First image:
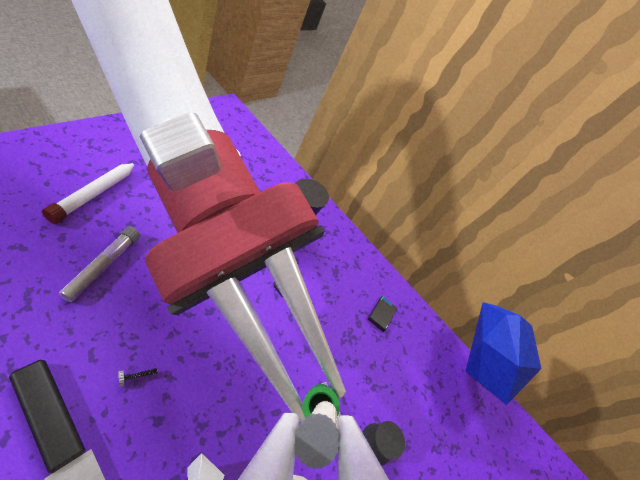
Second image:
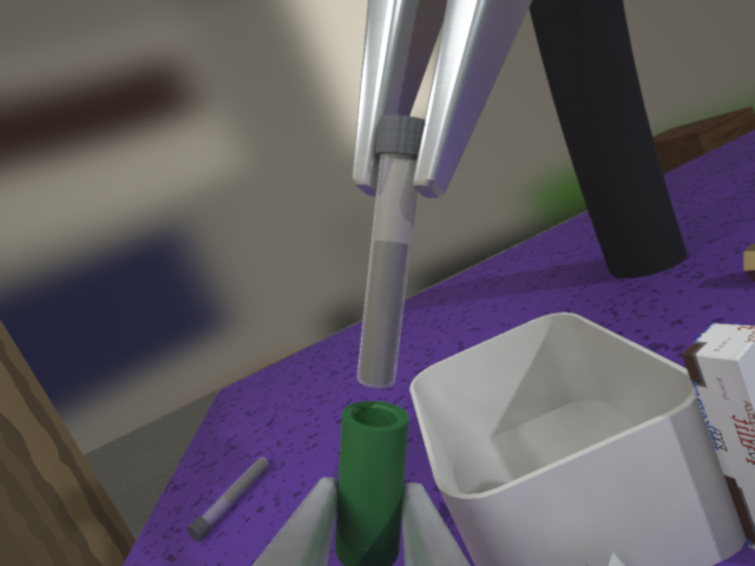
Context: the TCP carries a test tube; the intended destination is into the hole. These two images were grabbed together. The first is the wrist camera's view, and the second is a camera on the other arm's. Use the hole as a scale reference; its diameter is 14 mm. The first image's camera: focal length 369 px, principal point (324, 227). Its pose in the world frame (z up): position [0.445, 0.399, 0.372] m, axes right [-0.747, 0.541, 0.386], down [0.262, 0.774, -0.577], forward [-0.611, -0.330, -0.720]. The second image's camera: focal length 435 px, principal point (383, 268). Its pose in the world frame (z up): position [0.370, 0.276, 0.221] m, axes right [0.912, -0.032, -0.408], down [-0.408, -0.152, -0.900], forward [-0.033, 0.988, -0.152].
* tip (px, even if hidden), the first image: (325, 413)
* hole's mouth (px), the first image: (321, 406)
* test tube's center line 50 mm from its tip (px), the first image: (320, 427)
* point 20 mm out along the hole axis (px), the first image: (321, 410)
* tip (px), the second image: (375, 381)
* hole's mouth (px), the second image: (375, 414)
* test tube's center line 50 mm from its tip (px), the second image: (392, 229)
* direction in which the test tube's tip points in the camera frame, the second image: [-0.11, 0.98, 0.13]
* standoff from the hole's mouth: 10 mm
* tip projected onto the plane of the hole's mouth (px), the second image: (373, 410)
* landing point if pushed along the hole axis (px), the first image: (325, 411)
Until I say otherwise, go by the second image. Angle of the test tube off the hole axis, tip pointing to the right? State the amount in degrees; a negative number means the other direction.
-3
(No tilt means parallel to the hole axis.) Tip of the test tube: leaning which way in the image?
Left
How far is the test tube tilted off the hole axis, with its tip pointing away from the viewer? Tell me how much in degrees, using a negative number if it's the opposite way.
1
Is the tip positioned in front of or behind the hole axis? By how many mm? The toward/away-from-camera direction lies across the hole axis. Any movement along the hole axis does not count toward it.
behind, 3 mm
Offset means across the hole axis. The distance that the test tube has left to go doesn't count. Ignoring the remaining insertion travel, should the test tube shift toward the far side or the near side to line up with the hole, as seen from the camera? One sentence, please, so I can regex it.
It should shift toward the near side.
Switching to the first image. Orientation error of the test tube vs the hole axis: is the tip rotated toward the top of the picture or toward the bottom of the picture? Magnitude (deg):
up, 1 degree
